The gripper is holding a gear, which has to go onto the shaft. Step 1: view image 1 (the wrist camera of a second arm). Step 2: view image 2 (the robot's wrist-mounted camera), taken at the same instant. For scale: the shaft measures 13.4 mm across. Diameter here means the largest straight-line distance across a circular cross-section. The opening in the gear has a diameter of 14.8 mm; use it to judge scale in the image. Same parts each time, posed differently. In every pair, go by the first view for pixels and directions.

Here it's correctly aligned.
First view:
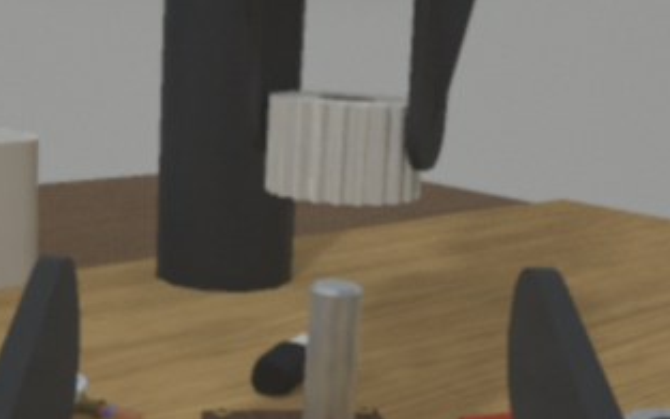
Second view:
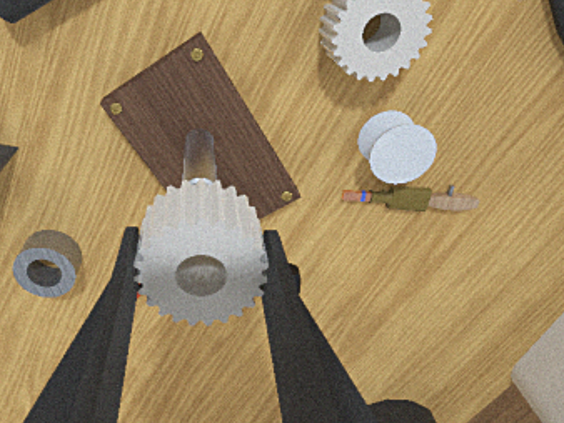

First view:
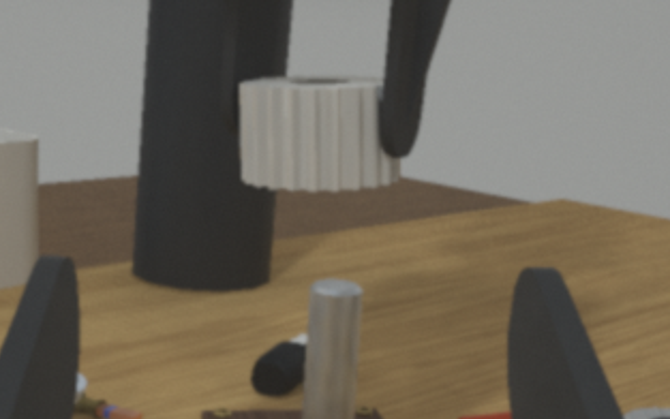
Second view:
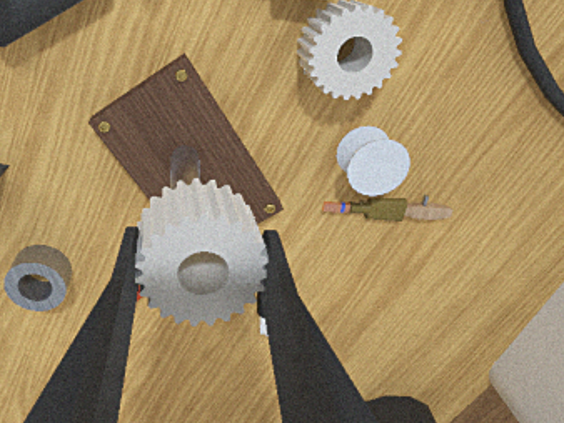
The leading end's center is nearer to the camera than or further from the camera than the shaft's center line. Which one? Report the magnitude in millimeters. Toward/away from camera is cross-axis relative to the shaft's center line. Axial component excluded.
7 mm nearer
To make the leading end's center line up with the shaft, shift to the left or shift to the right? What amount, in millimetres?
5 mm right
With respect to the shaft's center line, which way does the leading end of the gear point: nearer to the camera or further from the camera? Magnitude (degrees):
1° further
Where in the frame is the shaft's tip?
[336, 284]
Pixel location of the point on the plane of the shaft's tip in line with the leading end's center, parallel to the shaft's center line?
[314, 290]
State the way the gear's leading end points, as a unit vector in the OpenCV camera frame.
[0.02, 0.98, 0.18]

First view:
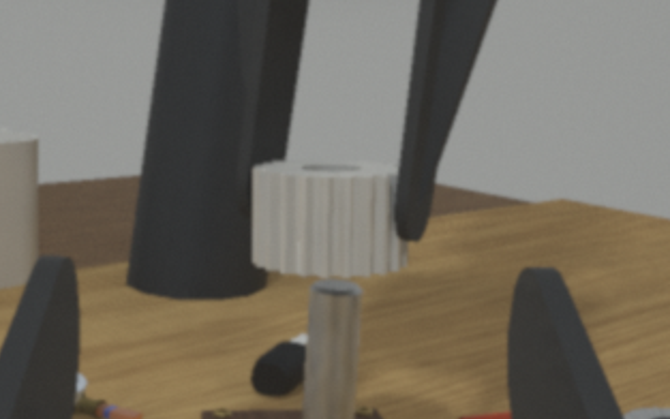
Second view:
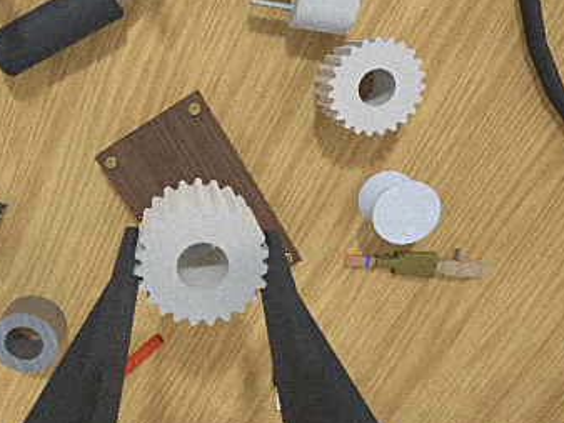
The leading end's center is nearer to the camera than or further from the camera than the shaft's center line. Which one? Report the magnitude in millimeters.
6 mm nearer
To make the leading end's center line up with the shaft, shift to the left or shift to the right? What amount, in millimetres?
2 mm right
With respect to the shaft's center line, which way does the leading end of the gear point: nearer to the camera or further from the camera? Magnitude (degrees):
2° nearer
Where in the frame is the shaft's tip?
[336, 284]
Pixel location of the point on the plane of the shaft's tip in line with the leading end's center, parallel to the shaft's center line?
[328, 289]
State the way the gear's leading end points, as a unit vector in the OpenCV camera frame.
[-0.01, 0.99, 0.14]
